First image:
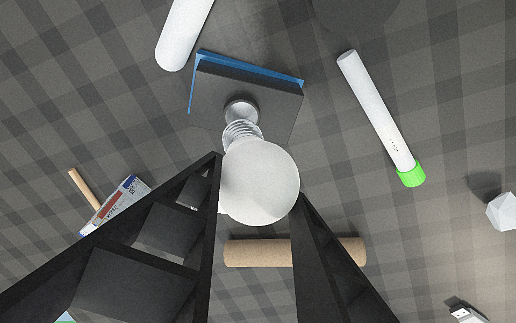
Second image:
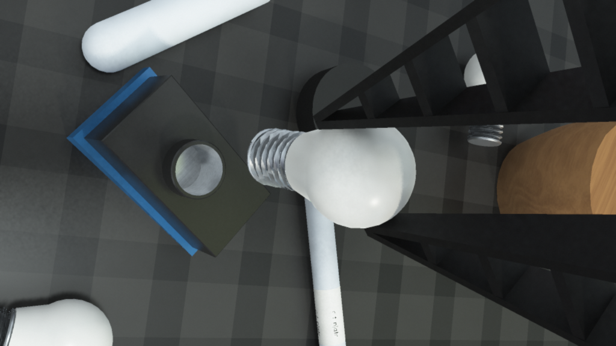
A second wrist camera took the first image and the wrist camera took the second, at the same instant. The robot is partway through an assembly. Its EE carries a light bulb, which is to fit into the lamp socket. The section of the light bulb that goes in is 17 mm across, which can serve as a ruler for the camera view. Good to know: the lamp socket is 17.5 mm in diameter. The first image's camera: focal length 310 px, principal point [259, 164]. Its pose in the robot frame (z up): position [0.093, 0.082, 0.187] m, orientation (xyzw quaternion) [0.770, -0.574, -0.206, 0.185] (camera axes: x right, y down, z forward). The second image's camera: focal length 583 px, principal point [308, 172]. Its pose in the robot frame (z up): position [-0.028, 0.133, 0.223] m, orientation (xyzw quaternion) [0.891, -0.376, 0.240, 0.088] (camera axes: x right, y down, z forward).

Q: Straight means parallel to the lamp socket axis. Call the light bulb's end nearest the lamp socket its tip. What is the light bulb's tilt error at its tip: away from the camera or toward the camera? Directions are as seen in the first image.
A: The tip is off by 2.3° away from the camera.

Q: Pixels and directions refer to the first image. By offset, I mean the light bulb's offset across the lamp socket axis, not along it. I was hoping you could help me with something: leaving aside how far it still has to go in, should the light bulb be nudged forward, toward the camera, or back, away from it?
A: back

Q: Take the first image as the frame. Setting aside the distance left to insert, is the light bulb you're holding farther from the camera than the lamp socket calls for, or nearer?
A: Nearer
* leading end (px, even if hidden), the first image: [241, 136]
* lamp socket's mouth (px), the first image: [241, 117]
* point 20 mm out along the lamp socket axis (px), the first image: [241, 135]
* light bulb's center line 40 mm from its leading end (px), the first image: [260, 191]
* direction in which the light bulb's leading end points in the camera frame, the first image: [-0.20, -0.52, 0.83]
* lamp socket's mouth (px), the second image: [199, 170]
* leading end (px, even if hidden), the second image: [267, 156]
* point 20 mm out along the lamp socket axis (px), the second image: [227, 175]
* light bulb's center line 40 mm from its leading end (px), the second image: [373, 174]
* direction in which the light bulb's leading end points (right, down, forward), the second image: [-0.70, -0.13, 0.70]
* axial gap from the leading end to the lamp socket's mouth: 36.0 mm
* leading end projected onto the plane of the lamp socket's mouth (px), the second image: [211, 149]
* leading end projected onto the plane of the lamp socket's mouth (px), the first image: [241, 102]

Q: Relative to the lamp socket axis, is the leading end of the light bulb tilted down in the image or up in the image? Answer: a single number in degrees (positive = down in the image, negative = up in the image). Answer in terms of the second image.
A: -1.3

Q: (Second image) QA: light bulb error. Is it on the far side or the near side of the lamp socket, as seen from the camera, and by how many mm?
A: Far side, 3.2 mm
